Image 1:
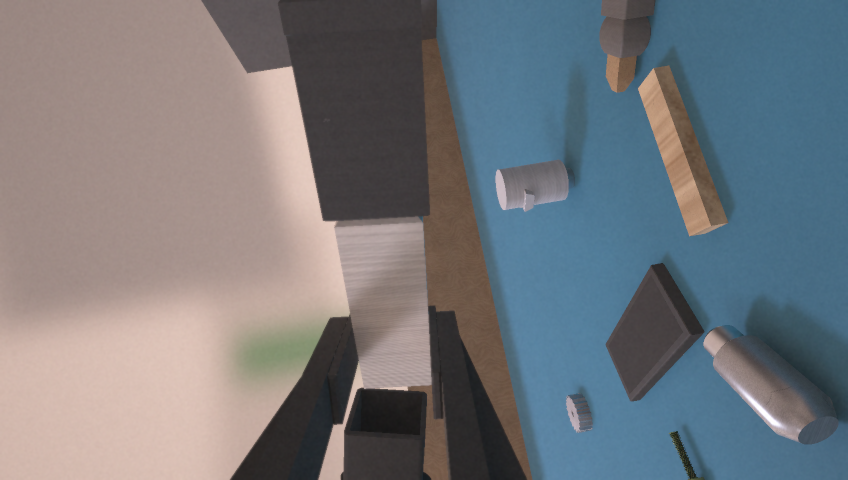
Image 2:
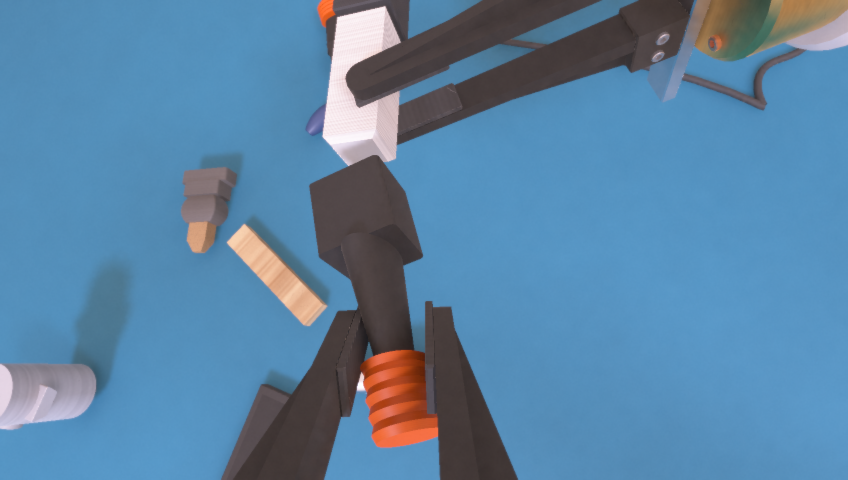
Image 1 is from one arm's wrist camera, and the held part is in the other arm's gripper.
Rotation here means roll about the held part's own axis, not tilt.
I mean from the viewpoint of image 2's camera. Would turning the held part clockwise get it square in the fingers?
Yes
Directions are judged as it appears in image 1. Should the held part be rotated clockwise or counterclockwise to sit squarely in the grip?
Counterclockwise
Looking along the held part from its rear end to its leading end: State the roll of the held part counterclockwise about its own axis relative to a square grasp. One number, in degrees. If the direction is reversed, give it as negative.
+19
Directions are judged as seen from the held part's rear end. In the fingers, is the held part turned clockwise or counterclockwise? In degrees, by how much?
19° counterclockwise
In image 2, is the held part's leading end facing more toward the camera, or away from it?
Away
